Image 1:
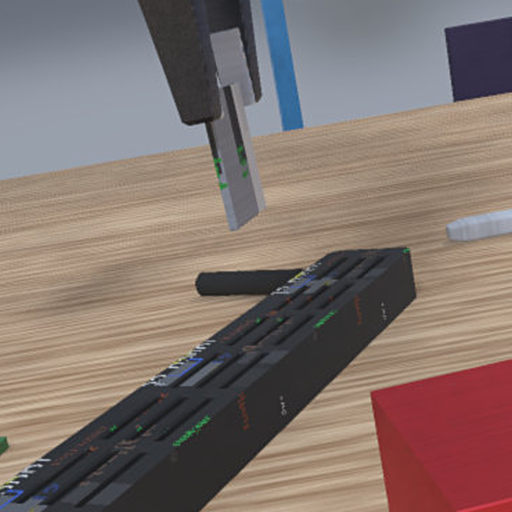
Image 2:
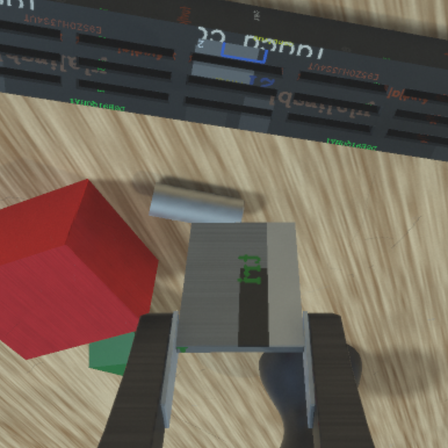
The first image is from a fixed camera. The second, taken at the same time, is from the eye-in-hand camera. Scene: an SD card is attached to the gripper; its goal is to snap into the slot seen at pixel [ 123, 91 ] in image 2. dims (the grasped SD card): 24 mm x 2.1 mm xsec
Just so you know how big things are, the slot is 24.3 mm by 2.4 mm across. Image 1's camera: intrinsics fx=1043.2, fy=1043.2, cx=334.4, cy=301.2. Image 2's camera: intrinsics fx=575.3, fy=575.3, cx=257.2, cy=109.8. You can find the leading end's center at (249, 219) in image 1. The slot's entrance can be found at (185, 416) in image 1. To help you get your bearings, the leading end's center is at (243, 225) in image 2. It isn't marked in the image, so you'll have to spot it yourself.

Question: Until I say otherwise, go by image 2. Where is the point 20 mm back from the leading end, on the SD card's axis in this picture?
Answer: (241, 296)

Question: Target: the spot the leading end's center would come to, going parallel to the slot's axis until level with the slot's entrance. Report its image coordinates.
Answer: (247, 126)

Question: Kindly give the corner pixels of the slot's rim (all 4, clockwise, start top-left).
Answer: (78, 80), (168, 94), (167, 101), (78, 87)

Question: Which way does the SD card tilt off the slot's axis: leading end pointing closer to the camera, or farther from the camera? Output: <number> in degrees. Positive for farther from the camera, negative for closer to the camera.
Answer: 3

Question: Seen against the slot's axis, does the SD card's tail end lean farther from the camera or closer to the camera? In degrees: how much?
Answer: 3° closer

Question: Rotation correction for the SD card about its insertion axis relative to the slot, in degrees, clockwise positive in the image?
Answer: +11

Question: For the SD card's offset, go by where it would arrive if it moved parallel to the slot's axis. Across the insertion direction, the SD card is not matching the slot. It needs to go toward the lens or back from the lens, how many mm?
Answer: Toward the lens, 5 mm.

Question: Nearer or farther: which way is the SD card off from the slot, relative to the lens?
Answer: Farther

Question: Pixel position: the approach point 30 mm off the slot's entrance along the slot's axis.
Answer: (97, 166)

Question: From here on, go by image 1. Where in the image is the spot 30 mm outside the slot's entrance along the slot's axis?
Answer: (158, 291)

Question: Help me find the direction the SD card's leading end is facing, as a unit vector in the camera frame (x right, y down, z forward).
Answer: [0.20, 0.95, 0.26]

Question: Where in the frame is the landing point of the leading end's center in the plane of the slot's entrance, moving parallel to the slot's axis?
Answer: (275, 359)

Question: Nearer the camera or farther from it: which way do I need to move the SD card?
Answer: Nearer the camera.
